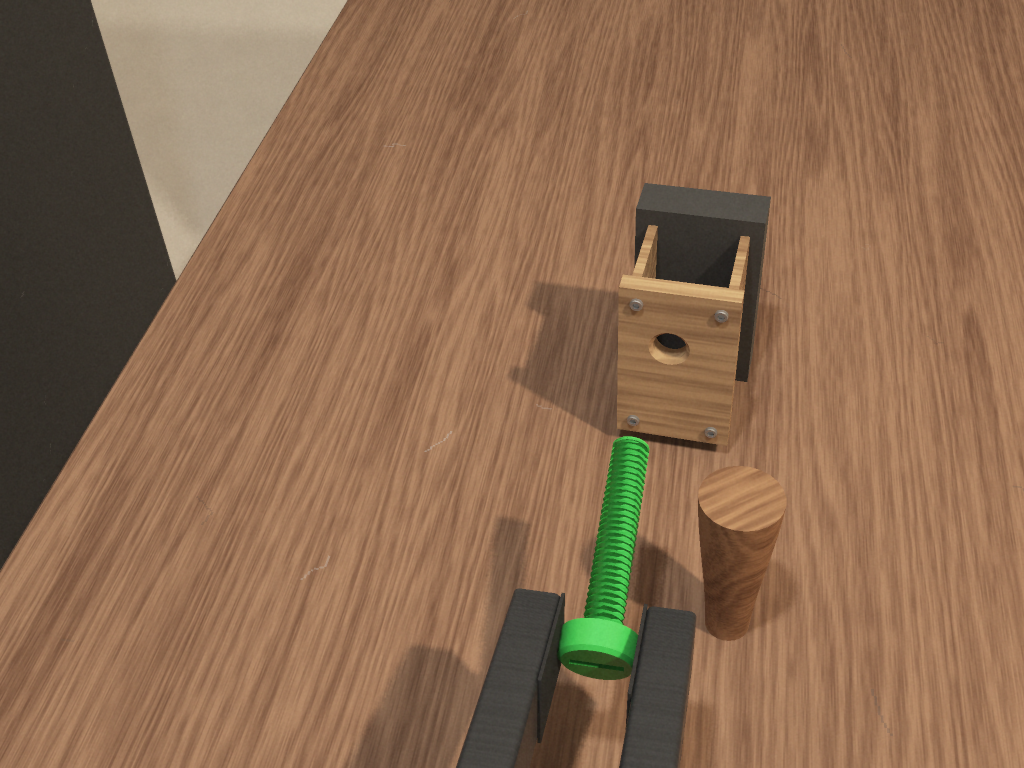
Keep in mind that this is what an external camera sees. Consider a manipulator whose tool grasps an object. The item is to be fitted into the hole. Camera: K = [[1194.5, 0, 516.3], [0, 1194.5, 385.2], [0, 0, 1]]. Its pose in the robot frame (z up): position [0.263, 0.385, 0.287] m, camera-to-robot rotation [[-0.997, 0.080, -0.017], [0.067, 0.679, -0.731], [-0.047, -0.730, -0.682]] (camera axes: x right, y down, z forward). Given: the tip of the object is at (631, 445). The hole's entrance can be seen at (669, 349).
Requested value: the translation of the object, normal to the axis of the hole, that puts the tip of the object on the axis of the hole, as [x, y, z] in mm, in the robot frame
[-0.3, 0.1, -17.1]

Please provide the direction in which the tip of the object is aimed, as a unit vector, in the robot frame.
[-0.26, -0.94, 0.20]

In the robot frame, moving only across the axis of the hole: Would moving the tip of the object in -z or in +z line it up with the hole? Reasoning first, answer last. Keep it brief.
Move right ≈ 3.1 mm, along [-0.93, 0.32, -0.16]
Move away from the camera ≈ 16.8 mm, along [0.15, -0.05, -0.99]
z: 3.1 × -0.16 + 16.8 × -0.99 = -17.1 mm
Answer: -z

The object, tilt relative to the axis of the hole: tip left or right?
Left

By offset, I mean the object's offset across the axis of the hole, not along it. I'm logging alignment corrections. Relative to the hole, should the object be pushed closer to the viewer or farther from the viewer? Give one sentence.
It should be pushed farther from the viewer.

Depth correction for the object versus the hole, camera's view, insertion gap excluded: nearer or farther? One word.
farther

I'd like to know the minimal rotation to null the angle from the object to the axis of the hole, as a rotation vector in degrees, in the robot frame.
[11, -4, -4]

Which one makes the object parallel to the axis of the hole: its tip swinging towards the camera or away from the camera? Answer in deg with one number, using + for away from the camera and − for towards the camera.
11

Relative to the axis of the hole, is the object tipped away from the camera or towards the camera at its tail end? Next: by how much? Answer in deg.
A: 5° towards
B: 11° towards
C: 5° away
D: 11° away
D

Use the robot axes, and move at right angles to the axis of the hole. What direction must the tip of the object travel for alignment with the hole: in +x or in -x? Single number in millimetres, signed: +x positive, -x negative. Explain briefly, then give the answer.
Move right ≈ 3.1 mm, along [-0.93, 0.32, -0.16]
Move away from the camera ≈ 16.8 mm, along [0.15, -0.05, -0.99]
x: 3.1 × -0.93 + 16.8 × 0.15 = -0.4 mm
Answer: -0.4
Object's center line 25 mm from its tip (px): (617, 529)
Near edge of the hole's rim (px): (672, 336)
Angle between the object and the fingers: 25°
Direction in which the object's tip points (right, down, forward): [0.19, -0.81, 0.56]
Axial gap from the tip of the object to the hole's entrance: 59.2 mm
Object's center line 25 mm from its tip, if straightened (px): (611, 516)
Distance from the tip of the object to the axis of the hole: 17.1 mm
